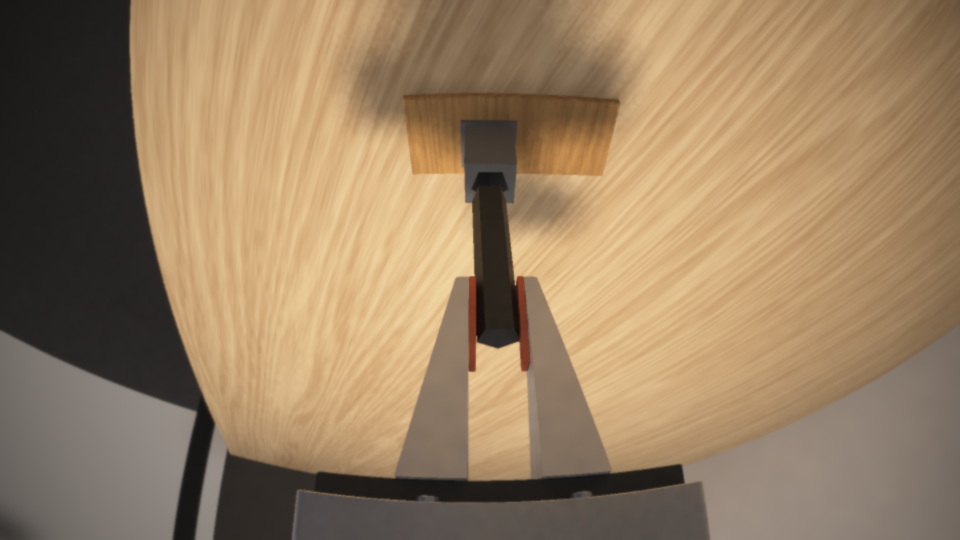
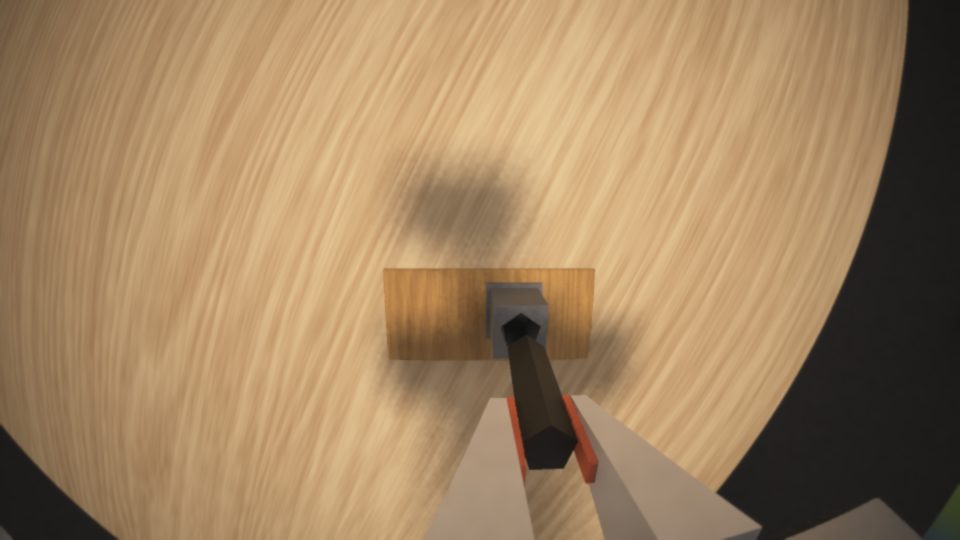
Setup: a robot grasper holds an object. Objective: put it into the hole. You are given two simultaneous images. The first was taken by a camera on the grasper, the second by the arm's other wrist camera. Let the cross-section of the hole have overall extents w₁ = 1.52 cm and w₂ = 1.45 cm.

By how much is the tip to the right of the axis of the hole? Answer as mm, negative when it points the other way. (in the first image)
-1

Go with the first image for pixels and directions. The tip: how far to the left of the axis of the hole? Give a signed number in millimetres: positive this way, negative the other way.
1

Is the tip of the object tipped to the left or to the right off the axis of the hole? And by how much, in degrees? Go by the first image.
1.4° left

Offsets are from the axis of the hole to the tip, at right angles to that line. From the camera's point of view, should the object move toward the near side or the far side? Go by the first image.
Toward the far side.
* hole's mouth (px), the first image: [490, 184]
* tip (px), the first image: [489, 197]
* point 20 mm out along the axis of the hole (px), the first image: [491, 220]
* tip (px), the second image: [525, 352]
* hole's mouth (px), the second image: [520, 332]
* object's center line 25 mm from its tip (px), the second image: [533, 384]
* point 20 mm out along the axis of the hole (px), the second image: [526, 353]
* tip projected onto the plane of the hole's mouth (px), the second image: [522, 341]
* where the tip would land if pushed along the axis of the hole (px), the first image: [488, 178]

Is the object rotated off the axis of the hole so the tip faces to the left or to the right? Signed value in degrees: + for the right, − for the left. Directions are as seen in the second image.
1.2

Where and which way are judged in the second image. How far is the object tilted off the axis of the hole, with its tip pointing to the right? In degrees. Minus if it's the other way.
1.2
